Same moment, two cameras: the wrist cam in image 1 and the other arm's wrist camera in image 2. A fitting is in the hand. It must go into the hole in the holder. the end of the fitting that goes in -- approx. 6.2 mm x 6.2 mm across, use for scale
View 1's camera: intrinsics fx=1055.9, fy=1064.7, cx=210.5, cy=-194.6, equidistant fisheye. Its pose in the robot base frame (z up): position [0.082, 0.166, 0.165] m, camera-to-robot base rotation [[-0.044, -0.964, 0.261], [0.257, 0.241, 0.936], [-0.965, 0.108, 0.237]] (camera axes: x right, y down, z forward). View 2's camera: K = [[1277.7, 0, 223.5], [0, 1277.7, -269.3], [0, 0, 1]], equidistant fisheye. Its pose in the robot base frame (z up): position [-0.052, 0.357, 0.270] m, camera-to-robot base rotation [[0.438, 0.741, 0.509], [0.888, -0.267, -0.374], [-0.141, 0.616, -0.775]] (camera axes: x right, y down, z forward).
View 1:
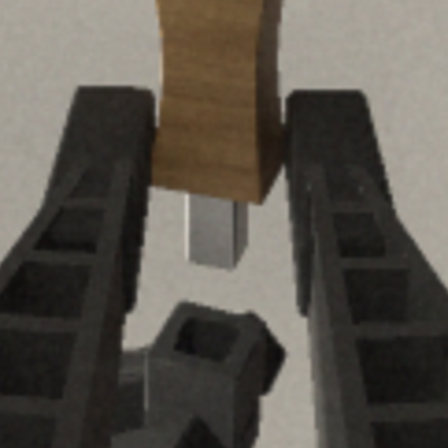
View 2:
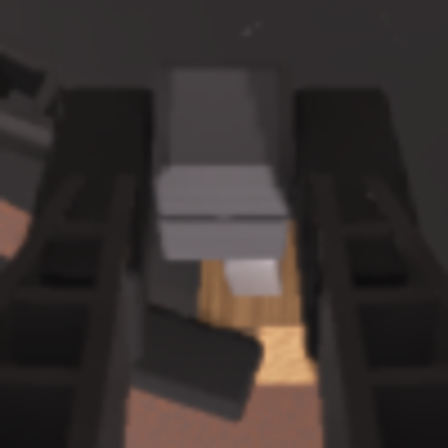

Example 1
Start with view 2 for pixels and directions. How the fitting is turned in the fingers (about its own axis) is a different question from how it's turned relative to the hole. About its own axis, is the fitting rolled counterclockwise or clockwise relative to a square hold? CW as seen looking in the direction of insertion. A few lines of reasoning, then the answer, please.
Across its tip, its midline runs from [223, 238] to [277, 239]
Square in the fingers, that would run from [224, 231] to [276, 246]
So it's rolled about 17° clockwise
=> Clockwise

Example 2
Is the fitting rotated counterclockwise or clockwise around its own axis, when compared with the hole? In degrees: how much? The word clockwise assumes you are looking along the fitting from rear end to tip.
Counterclockwise, 3 deg

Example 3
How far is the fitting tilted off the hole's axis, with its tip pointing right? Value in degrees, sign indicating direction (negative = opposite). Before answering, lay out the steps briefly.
Tip at [250, 239]
30 mm back along its center line: [264, 313]
If it were straight, that would be at [246, 305]
The difference has a component of 18.9 px right
At about 7.49 px/mm, that's 18.9 / 7.49 = 2.5 mm
Its rear end leans asin(2.5 / 30) = 5° that way, so its tip points left
=> -5

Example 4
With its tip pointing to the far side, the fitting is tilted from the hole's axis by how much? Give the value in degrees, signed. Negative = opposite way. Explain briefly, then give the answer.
Tip at [250, 239]
30 mm back along its center line: [264, 313]
If it were straight, that would be at [246, 305]
The difference has a component of 8.1 px to the near side
At about 7.0 px/mm, that's 8.1 / 7.0 = 1.2 mm
Its rear end leans asin(1.2 / 30) = 2° that way, so its tip points to the far side
=> 2

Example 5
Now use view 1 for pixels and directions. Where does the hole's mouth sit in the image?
[207, 337]

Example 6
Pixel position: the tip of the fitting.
[217, 254]

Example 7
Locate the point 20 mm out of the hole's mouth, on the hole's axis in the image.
[211, 213]

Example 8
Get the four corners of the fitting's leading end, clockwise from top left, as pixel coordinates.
[201, 237], [248, 246], [234, 271], [185, 263]

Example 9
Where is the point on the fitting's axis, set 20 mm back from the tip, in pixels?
[220, 110]

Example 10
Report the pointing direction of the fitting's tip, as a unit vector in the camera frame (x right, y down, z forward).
[-0.01, 0.99, 0.16]

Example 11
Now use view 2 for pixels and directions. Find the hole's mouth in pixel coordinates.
[224, 205]

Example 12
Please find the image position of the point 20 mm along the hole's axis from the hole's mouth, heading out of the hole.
[224, 259]

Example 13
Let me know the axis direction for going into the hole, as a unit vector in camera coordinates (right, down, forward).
[0.00, -0.65, -0.76]

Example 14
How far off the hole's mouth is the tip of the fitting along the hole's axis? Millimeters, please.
11.7 mm

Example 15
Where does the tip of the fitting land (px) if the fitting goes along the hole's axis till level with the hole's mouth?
[252, 205]

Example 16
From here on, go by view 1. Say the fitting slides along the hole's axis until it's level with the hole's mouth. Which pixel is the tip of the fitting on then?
[215, 323]
